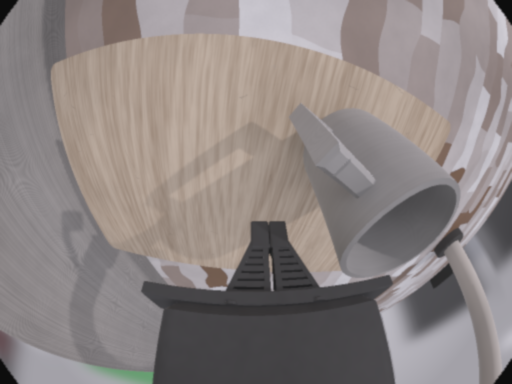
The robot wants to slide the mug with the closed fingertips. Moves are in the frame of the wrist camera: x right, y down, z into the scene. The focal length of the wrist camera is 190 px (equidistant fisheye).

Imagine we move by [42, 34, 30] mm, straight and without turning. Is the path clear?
Yes.
